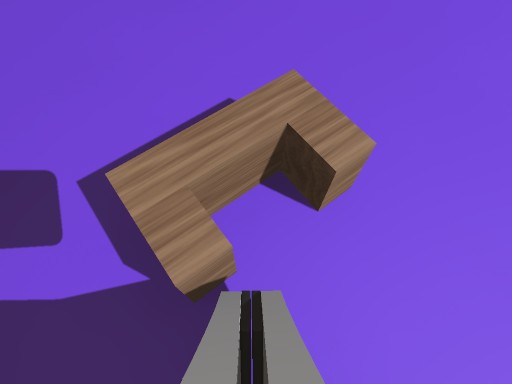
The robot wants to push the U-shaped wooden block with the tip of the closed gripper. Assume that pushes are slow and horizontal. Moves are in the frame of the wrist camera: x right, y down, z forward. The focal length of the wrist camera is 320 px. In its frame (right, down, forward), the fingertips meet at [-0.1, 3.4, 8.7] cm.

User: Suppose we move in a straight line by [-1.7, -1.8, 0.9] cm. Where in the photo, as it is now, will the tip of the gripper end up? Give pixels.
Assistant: [193, 243]

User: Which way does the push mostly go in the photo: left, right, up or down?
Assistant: up

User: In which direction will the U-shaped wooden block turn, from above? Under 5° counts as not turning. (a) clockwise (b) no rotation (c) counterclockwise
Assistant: a

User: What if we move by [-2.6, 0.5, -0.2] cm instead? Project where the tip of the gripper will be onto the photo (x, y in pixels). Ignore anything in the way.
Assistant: [152, 337]

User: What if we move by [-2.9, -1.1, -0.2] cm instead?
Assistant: [142, 278]
